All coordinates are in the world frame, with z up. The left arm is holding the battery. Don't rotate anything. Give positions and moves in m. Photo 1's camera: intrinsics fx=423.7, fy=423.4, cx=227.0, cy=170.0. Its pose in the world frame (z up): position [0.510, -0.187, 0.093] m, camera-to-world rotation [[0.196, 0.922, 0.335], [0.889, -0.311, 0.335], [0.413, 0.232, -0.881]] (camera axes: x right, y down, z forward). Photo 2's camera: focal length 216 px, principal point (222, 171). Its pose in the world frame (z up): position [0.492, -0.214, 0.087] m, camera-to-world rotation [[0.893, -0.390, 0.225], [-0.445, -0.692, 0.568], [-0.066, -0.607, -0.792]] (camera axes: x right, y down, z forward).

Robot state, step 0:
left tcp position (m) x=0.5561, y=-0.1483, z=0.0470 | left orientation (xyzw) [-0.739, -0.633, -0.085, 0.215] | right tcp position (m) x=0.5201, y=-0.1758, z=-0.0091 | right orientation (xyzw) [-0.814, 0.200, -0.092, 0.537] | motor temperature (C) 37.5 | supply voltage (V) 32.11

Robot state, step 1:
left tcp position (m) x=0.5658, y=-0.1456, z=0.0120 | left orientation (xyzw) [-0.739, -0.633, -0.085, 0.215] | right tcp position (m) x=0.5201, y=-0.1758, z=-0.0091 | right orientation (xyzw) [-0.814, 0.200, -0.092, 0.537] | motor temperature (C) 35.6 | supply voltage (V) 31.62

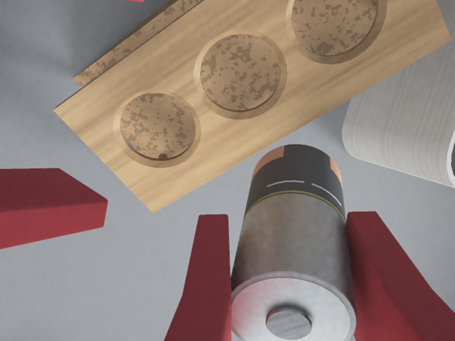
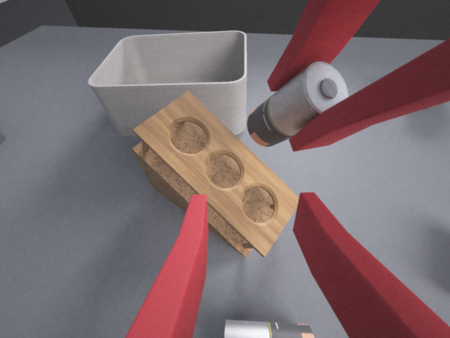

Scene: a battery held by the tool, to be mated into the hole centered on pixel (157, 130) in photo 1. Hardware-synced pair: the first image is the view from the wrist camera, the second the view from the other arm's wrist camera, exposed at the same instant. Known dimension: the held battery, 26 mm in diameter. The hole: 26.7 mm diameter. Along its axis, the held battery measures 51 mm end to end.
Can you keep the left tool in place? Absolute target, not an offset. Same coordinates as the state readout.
x=0.5658, y=-0.1456, z=0.0120

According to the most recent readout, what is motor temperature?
35.6 C
